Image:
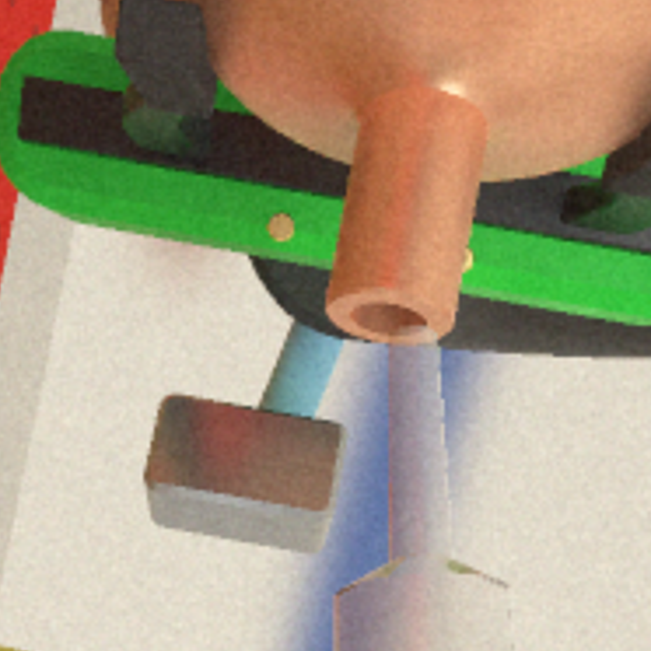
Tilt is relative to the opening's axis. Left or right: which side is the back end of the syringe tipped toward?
Right
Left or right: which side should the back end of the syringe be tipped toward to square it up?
Left
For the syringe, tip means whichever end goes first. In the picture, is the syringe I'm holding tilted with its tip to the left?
Yes
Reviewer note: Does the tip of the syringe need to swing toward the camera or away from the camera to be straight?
The tip needs to swing 7° toward the camera.
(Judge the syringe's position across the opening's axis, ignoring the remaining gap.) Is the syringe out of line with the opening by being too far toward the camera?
Yes
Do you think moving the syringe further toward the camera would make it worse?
Yes
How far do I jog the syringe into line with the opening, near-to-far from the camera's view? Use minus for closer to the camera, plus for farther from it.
+20.4 mm
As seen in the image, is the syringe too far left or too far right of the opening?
Too far right
